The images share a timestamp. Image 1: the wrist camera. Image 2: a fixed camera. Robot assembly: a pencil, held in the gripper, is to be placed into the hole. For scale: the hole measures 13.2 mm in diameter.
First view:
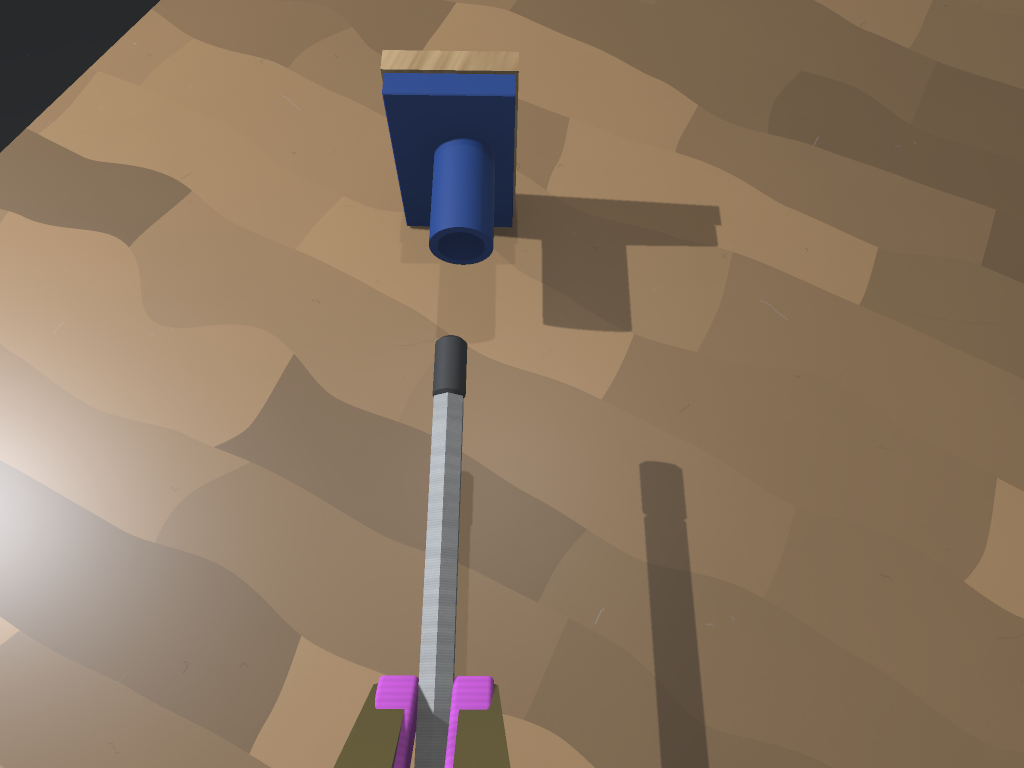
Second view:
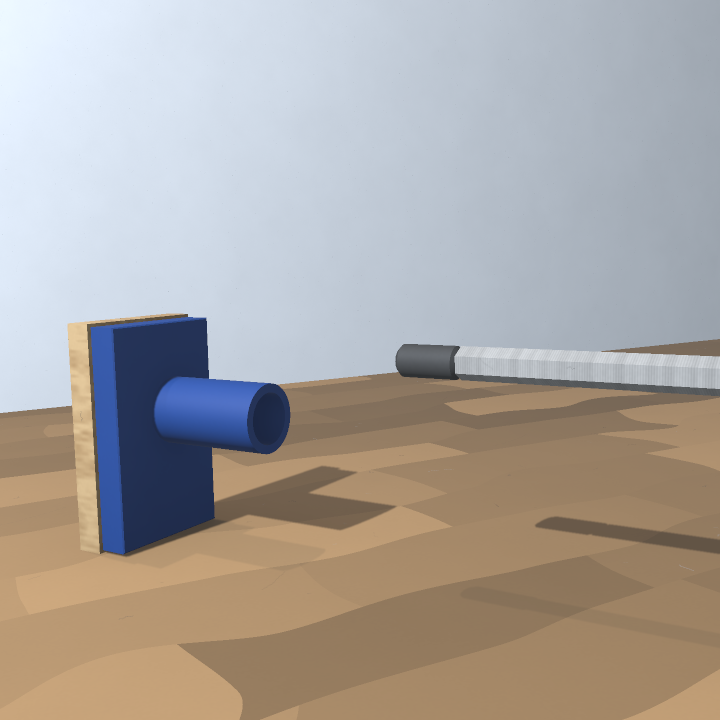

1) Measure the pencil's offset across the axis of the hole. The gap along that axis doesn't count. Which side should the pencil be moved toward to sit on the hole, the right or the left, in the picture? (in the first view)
right

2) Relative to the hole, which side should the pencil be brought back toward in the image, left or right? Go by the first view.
Right

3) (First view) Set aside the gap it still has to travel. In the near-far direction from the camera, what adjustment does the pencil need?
Move it farther from the camera.
